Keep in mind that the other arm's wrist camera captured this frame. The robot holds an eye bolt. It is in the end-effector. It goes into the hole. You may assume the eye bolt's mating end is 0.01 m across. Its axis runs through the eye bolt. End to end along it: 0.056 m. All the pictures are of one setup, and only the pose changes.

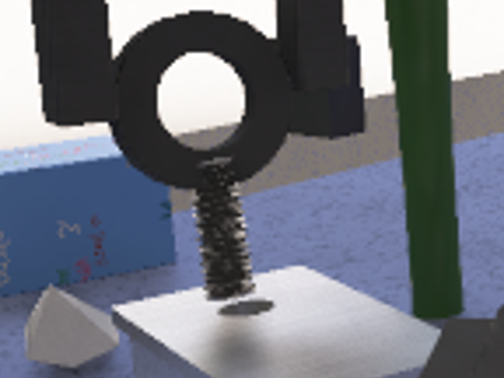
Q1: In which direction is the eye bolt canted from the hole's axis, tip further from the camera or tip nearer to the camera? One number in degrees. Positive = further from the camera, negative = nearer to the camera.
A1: -7.1
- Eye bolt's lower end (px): (230, 295)
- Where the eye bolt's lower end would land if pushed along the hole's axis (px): (232, 315)
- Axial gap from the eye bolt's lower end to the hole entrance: 4.0 mm

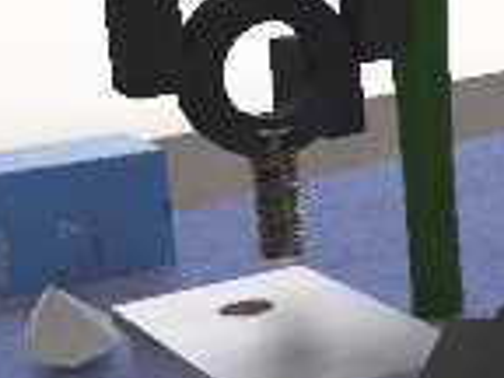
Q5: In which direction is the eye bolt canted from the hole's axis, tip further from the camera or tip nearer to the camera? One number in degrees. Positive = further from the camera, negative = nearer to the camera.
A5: 5.3
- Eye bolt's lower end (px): (281, 254)
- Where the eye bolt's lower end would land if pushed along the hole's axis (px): (285, 298)
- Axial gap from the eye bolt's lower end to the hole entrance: 9.3 mm

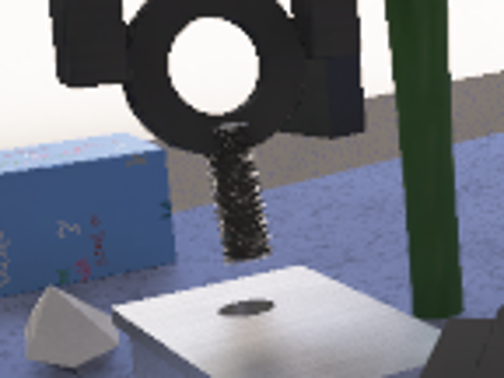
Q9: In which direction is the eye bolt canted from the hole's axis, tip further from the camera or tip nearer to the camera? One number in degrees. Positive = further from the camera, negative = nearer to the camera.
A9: -6.7
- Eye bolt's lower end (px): (248, 258)
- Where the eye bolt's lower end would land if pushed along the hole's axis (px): (253, 308)
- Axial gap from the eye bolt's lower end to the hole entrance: 10.3 mm

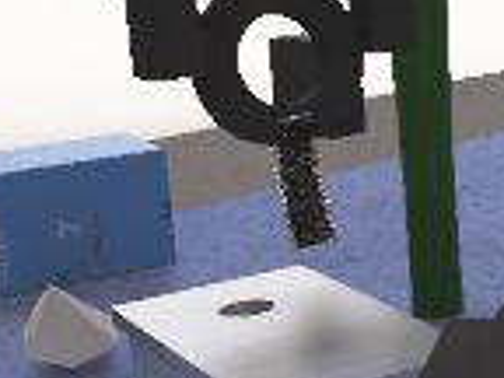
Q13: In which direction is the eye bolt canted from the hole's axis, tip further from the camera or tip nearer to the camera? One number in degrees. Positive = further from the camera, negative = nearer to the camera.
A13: -7.8
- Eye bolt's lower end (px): (313, 245)
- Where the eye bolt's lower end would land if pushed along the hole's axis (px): (317, 291)
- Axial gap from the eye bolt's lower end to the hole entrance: 9.6 mm

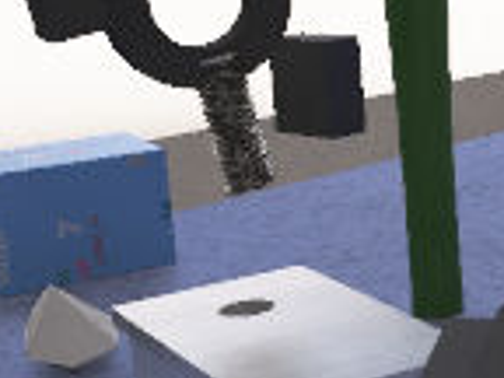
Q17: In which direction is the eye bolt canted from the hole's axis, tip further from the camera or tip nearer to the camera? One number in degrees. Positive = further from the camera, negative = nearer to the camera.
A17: 3.9
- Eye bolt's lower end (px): (251, 187)
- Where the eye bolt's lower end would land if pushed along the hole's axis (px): (262, 312)
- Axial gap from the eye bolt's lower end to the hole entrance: 25.1 mm

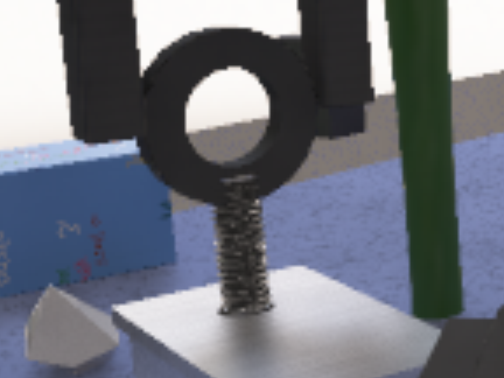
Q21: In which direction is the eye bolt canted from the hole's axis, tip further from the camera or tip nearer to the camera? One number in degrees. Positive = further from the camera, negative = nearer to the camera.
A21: 0.0
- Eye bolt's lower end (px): (246, 306)
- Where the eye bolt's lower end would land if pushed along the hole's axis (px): (246, 308)
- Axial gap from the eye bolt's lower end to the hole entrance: 0.4 mm

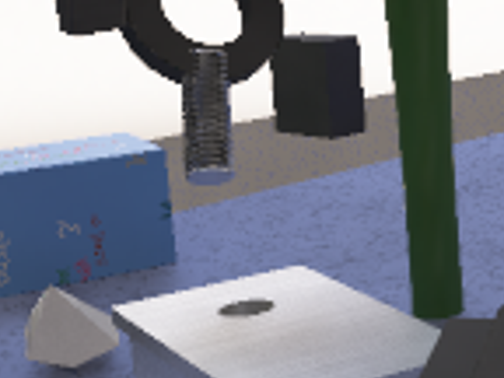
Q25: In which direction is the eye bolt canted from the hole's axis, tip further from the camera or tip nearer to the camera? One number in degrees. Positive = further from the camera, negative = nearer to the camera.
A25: -31.9
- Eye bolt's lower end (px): (210, 177)
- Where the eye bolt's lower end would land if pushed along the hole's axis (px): (221, 292)
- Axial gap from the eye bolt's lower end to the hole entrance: 24.3 mm

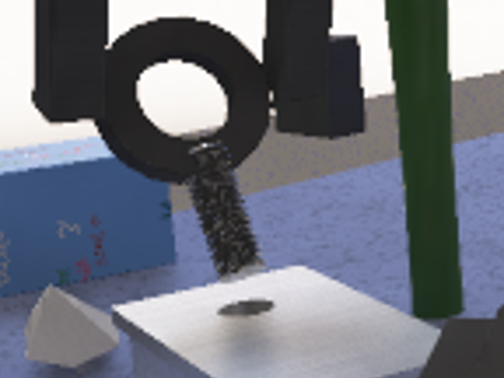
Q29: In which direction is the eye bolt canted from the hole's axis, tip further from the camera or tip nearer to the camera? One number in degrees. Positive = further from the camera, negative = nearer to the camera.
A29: -24.9
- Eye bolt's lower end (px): (243, 275)
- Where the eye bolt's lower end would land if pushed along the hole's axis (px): (246, 305)
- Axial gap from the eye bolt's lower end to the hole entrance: 6.3 mm
